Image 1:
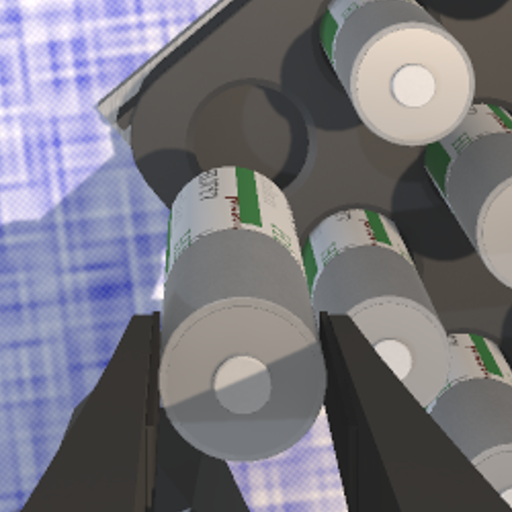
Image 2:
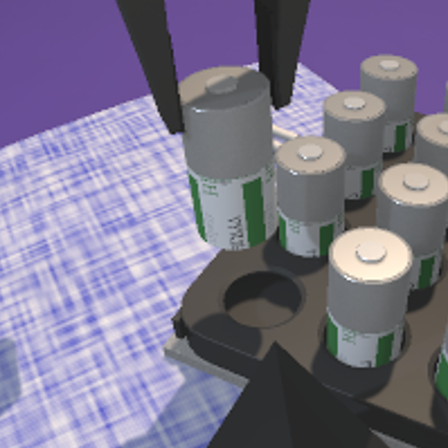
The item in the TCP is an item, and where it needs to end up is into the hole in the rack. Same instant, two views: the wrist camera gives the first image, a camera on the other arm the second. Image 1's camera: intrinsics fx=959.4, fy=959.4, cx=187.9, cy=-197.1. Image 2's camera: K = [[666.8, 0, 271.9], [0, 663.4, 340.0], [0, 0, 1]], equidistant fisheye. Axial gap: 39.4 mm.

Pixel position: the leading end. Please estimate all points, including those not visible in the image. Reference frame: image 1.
(230, 228)

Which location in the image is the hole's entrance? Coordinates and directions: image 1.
(251, 143)

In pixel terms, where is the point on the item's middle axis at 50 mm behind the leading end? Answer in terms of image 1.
(242, 381)

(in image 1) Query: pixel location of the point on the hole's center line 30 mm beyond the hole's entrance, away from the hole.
(260, 195)

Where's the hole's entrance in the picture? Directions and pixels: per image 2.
(262, 295)

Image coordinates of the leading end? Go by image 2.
(237, 223)

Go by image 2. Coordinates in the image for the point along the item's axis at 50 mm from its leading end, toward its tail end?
(221, 86)

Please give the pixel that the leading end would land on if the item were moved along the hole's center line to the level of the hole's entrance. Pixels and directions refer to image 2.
(247, 306)

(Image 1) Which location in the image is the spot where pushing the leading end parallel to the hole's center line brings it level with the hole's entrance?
(224, 155)

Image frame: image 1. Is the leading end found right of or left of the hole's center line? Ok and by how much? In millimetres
Left, 7.1 mm

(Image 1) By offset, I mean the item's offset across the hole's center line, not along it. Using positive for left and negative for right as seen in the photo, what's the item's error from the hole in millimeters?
+7.1 mm

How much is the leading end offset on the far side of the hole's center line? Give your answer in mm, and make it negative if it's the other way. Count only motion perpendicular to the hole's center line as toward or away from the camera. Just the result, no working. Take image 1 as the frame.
1.9

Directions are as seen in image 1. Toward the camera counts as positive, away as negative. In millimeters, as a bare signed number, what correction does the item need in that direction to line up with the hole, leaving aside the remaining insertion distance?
1.9
